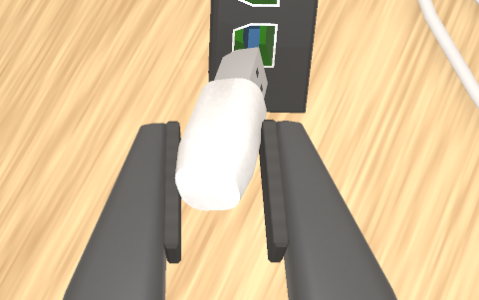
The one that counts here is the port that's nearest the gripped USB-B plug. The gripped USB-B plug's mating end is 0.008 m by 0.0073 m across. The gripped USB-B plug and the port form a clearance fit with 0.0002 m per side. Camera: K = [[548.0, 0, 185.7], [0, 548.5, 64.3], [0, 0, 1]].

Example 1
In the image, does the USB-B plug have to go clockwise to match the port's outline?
Yes.

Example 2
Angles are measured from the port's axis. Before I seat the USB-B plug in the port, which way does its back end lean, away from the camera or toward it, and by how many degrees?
Away from the camera, by 5 degrees.

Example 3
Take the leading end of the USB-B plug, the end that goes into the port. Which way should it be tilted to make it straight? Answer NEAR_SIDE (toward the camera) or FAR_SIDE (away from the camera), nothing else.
FAR_SIDE

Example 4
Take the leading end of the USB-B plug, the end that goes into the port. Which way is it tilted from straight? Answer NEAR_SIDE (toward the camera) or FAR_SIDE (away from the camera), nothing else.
NEAR_SIDE

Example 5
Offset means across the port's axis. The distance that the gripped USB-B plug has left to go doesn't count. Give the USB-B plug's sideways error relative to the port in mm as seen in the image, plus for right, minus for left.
-3 mm

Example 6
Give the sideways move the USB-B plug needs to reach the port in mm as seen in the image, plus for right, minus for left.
+3 mm

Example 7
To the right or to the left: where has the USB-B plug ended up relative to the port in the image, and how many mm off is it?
To the left, 3 mm

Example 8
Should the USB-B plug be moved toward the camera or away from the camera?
toward the camera

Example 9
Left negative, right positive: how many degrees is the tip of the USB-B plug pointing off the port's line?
15°

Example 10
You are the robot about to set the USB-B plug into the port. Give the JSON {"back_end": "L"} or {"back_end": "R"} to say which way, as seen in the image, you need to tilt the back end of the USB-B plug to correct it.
{"back_end": "R"}

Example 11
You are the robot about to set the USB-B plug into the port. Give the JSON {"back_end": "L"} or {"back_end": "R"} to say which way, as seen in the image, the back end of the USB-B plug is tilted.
{"back_end": "L"}
